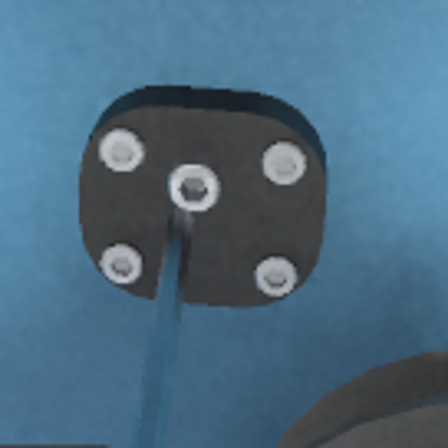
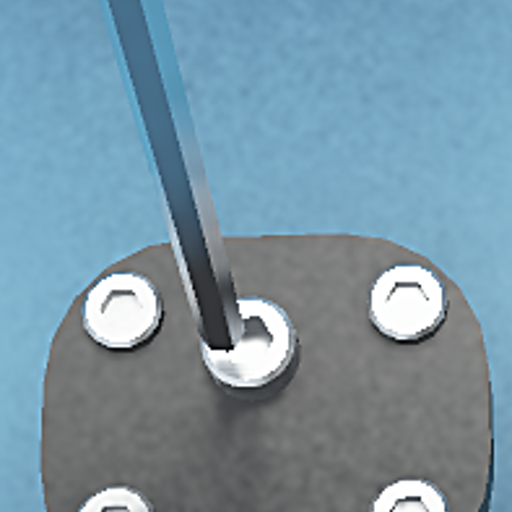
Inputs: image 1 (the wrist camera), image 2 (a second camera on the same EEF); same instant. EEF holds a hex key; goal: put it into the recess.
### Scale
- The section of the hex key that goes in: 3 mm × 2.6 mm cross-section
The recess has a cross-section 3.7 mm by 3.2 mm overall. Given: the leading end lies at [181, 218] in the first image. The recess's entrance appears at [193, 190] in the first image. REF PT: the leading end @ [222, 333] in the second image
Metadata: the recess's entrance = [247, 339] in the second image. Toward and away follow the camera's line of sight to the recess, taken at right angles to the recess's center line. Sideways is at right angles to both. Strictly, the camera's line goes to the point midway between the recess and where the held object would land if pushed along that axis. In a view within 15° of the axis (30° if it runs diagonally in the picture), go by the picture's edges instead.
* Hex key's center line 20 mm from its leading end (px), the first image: [170, 291]
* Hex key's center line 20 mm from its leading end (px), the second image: [189, 213]
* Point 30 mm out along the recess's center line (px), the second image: [181, 184]
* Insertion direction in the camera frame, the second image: [0.02, 0.33, 0.94]
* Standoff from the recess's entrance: 5.5 mm
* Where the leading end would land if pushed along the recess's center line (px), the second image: [233, 356]
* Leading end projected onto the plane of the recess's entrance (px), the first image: [185, 198]

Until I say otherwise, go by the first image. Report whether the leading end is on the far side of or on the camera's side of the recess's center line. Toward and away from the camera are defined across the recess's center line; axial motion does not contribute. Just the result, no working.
Far side

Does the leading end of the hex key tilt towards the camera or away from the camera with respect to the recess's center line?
Away

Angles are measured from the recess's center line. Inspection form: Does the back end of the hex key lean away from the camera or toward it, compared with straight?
The back end leans 3° toward the camera.

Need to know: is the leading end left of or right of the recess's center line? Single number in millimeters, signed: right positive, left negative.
-0.7

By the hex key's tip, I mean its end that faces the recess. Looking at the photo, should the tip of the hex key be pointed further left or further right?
It should be pointed further right.

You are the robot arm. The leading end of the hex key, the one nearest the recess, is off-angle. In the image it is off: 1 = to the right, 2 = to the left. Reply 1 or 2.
2
